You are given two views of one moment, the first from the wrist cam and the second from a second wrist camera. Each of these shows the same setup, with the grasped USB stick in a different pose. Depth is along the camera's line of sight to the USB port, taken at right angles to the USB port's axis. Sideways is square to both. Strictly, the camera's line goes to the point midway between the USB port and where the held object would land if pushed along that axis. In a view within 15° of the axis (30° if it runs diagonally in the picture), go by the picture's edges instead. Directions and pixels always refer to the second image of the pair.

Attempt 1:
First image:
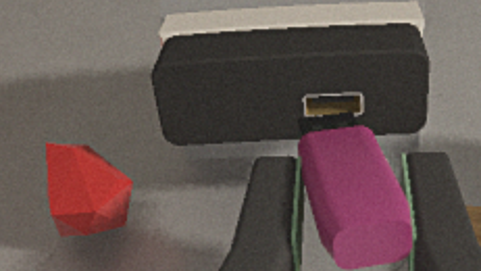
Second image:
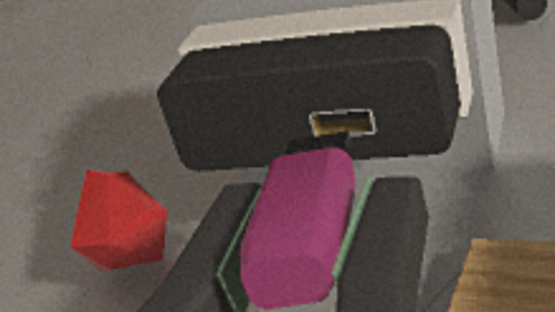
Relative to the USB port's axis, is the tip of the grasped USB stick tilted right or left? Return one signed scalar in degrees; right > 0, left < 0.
-4
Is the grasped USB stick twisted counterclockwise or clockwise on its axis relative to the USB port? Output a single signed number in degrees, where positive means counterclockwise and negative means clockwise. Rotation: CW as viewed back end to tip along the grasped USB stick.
0
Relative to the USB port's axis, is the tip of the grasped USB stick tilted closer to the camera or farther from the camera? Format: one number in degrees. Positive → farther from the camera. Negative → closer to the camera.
10
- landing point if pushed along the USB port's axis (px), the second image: [333, 120]

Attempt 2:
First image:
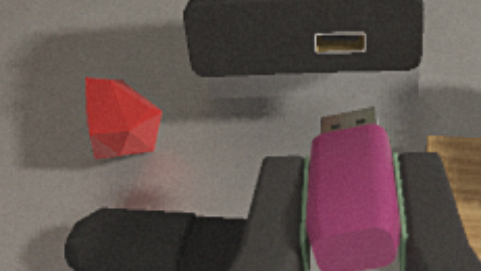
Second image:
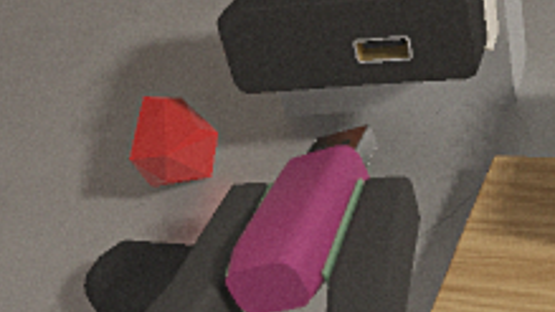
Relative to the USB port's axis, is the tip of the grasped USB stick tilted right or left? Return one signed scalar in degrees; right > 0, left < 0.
3
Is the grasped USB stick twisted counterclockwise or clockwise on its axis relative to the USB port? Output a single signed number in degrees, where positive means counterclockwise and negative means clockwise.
12
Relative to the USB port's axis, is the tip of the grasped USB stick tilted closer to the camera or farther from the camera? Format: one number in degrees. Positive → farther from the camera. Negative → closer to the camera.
4
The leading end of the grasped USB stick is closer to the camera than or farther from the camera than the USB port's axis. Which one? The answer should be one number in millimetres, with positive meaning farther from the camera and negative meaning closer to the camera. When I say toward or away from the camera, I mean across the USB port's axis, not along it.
-1.4
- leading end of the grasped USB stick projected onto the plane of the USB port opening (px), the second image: [391, 48]
